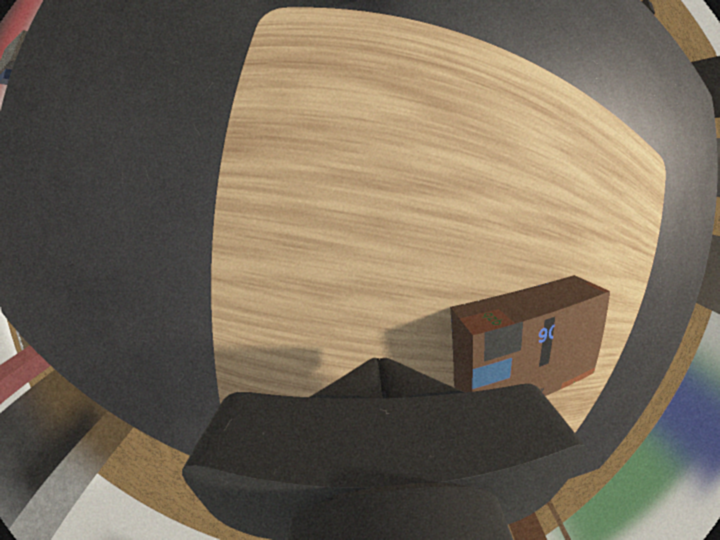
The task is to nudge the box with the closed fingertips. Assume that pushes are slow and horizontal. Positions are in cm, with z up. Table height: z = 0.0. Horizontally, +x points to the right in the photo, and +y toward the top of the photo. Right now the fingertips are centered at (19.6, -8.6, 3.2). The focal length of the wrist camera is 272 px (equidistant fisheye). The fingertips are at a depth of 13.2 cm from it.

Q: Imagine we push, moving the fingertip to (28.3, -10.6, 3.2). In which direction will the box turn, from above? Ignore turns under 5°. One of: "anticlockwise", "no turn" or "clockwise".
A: anticlockwise

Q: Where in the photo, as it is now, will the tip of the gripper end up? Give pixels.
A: (517, 382)
